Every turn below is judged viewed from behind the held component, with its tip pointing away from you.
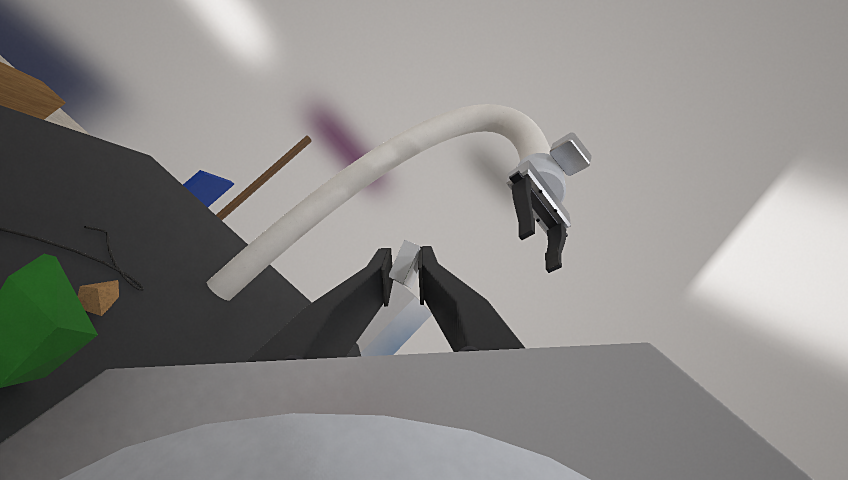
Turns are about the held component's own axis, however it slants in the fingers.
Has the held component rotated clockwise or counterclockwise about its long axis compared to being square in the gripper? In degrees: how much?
clockwise, 26°
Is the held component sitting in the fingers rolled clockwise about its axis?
yes
